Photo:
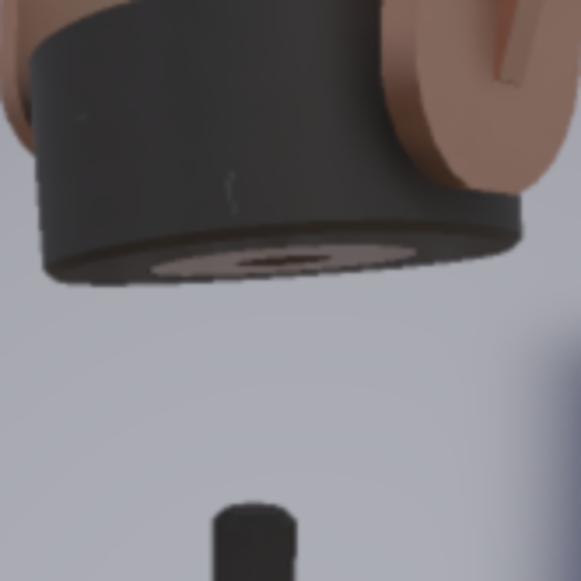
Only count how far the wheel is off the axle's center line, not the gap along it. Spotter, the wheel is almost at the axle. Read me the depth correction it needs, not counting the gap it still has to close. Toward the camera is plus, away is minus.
-4.0 mm
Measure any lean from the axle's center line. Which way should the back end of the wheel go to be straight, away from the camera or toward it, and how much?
Toward the camera, 5 degrees.
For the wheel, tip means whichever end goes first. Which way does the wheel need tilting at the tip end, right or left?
Left
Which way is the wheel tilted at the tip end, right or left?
Right
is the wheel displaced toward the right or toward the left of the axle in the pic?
toward the right
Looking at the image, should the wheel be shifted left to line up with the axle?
Yes
